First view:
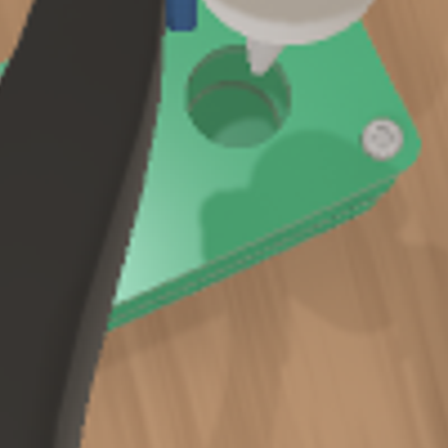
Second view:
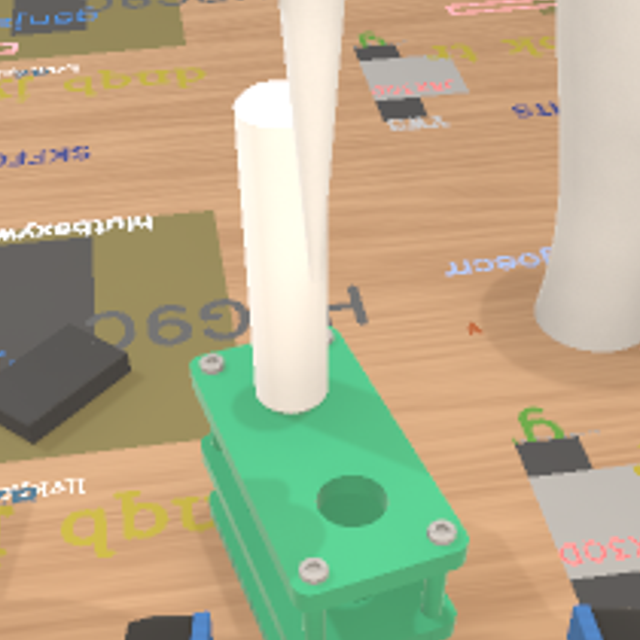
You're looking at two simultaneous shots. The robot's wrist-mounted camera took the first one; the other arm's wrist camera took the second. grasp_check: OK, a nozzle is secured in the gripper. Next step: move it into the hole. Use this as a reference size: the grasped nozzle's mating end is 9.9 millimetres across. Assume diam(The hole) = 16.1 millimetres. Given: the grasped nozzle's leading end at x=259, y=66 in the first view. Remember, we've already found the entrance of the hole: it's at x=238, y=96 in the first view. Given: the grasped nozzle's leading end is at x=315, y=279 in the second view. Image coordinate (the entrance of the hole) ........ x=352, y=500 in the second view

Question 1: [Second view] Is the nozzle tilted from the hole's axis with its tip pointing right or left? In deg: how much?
0.0°

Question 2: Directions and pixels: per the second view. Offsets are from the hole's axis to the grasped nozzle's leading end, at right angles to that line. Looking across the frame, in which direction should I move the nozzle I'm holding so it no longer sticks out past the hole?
To the right.

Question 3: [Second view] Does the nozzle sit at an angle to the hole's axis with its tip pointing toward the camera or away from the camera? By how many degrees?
0.0°
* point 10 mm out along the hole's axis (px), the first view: x=240, y=83
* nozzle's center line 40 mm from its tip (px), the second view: x=312, y=37
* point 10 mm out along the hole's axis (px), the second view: x=352, y=468
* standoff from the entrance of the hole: 56.0 mm
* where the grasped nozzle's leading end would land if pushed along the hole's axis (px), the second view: x=318, y=499
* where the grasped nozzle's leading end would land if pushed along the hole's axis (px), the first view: x=239, y=145
